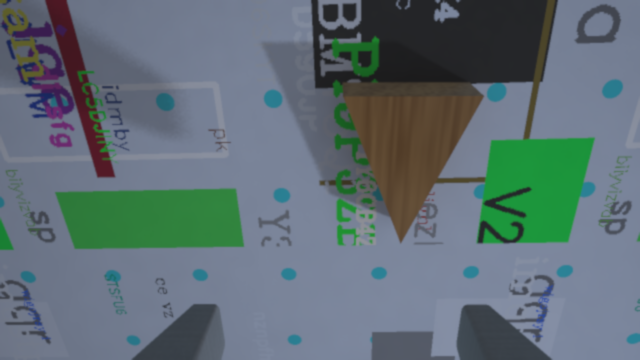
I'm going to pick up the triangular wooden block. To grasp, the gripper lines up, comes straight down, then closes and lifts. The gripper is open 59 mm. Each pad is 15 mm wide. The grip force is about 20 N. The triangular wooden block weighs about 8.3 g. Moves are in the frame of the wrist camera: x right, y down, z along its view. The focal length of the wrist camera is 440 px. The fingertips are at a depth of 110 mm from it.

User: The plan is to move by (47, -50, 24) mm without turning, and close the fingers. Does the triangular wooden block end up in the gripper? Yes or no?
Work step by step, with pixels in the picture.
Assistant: Open fingertips: (394, 135) and (591, 133)
Their height above the table: 5 mm
Way in: a finger hits the triangular wooden block at (398, 128).
Answer: No
